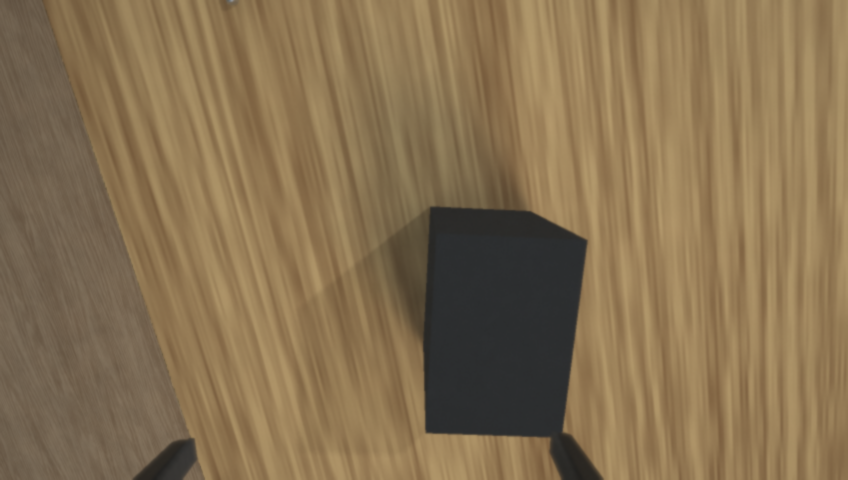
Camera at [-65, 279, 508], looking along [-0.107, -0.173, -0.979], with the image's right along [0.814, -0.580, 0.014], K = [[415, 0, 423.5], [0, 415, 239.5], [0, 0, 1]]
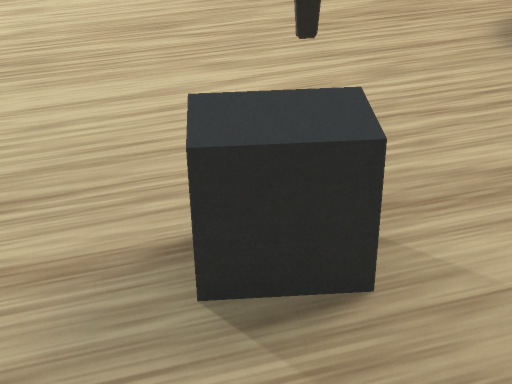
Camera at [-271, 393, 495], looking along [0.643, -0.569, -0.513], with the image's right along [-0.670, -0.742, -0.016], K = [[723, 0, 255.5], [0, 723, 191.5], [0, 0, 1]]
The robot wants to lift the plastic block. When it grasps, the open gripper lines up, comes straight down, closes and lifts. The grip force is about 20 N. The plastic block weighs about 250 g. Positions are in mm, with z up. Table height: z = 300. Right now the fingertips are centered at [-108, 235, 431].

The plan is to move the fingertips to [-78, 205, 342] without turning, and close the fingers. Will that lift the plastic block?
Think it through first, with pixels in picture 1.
Open fingertips: [406, 316] and [579, 313]
Their height above the table: 42 mm
Way in: clear.
The fingers overlap it by 31 mm from their tips.
Width at the pads: 50 mm
Once gripped, the pads press on it head-on.
Weight: about 250 g
Center of mass: [486, 304], 3 mm horizontally from the middle of where it's gripped
The pads can hold that.
Answer: Yes
